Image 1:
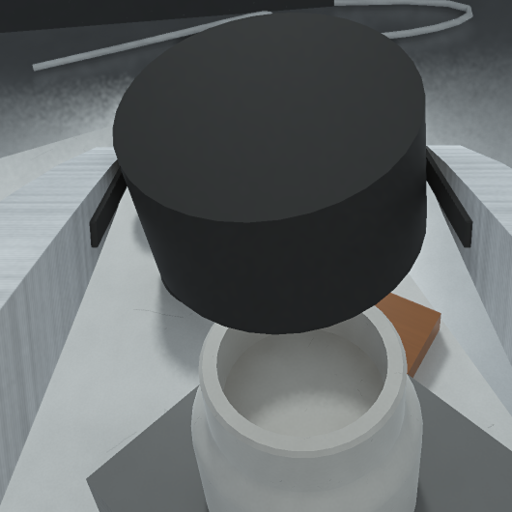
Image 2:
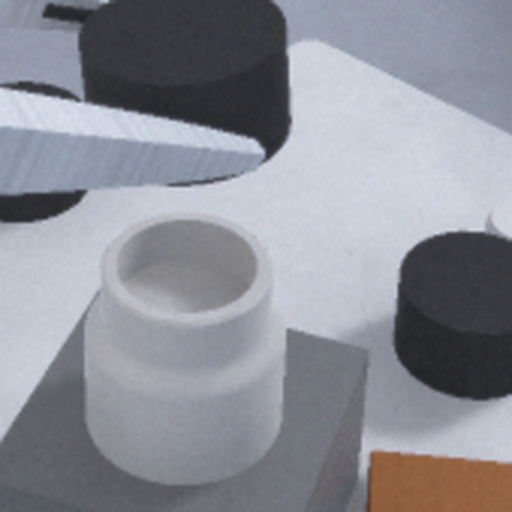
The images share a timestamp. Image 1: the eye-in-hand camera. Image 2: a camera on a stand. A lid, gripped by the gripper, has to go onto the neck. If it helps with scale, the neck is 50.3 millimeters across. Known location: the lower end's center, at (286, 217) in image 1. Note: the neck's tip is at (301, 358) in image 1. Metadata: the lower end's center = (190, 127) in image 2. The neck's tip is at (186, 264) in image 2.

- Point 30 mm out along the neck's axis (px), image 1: (295, 276)
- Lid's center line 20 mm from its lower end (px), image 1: (273, 148)
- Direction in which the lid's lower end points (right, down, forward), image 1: [0.17, 0.72, 0.67]
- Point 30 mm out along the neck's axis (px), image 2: (188, 181)
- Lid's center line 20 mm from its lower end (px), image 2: (185, 65)
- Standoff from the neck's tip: 4.74 cm
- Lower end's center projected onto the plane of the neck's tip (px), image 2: (187, 261)
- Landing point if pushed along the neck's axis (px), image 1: (296, 356)
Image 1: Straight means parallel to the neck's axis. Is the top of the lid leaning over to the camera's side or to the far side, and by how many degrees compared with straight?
To the camera's side, 3.4 degrees.
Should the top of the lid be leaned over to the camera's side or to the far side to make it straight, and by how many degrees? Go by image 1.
To the far side, 3.4 degrees.
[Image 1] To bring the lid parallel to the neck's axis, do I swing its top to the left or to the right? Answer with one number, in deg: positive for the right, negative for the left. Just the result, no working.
4.3
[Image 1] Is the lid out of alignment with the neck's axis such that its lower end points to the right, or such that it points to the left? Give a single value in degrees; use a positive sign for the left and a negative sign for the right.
-4.3
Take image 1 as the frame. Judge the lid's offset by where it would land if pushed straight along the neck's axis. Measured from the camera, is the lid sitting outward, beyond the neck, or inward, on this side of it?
Outward
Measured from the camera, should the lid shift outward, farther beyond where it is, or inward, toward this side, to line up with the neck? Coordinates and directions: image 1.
Inward
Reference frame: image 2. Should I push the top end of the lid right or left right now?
Right
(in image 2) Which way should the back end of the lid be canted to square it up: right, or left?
It should be canted right.
